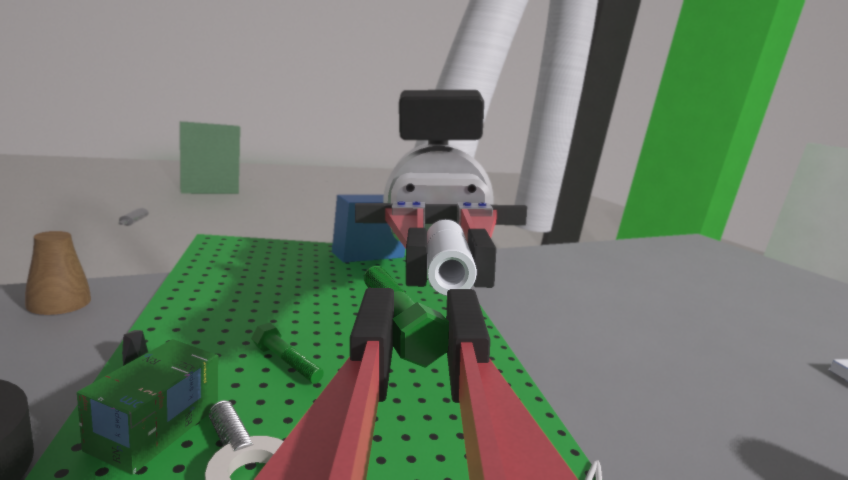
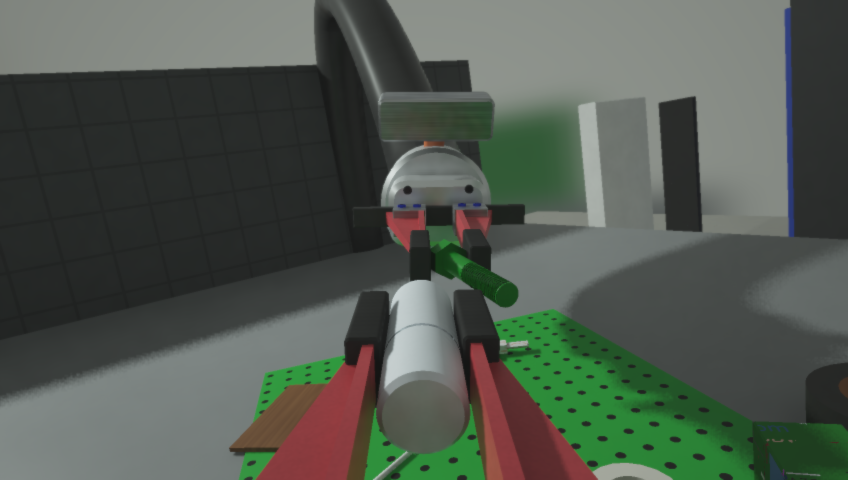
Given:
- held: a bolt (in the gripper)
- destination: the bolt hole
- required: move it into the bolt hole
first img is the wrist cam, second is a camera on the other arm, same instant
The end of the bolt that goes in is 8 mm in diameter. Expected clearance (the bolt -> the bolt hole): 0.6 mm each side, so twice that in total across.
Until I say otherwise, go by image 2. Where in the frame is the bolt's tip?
[507, 295]
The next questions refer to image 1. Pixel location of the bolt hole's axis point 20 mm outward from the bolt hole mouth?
[455, 294]
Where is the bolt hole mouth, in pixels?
[451, 273]
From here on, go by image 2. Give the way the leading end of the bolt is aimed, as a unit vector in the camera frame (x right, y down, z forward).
[0.34, 0.20, -0.92]
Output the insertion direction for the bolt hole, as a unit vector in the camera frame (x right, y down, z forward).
[0.00, 0.24, -0.97]
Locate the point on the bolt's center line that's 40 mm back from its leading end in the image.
[452, 262]
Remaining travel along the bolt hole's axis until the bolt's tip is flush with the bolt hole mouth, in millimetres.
7 mm
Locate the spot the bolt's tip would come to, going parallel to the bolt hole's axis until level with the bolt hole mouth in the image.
[512, 304]
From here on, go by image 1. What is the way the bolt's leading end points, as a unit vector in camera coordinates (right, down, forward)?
[-0.33, -0.25, 0.91]
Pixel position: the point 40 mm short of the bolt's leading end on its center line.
[415, 327]
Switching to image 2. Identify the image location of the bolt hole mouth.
[421, 308]
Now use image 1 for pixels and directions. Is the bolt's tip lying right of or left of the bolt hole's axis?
Left
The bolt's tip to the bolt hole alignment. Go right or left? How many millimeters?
Right, 25 mm
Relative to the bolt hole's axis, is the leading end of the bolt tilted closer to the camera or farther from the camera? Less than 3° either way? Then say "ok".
ok
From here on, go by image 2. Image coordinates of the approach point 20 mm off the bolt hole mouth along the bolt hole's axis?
[420, 284]
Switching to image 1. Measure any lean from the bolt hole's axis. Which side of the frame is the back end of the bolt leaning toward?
Right
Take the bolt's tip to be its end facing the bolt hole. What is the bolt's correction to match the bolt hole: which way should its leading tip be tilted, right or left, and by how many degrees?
Right, 20 degrees
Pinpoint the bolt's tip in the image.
[375, 276]
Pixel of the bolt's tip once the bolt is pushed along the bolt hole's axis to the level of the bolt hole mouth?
[377, 270]
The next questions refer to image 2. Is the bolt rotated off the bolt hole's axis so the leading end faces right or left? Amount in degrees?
Right, 20°
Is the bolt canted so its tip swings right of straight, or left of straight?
Right
